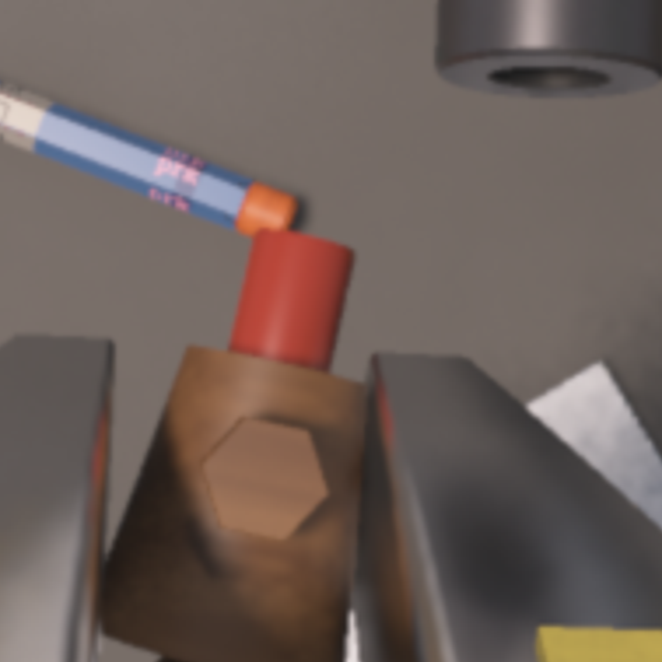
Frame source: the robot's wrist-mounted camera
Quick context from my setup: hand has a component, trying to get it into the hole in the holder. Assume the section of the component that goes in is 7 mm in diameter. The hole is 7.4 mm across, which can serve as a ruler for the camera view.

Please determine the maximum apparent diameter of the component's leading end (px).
104
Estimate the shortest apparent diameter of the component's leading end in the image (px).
11
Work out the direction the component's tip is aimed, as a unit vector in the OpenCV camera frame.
[0.22, -0.97, 0.08]
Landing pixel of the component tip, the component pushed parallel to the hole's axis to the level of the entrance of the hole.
(313,89)
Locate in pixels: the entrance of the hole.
(549,78)
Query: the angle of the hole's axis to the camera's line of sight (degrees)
79
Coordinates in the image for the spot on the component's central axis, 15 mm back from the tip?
(256,461)
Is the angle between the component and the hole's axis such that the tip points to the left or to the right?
right
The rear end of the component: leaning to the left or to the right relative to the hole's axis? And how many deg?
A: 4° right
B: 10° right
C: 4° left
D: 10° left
D
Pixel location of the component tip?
(306,240)
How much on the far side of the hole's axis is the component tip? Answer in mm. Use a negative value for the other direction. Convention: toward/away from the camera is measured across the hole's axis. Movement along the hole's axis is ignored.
6.9
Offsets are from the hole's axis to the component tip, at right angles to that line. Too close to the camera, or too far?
Too far.
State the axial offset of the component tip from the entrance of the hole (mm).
10.2
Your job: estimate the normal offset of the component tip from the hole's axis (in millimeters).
16.7
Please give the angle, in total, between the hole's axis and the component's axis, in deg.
10
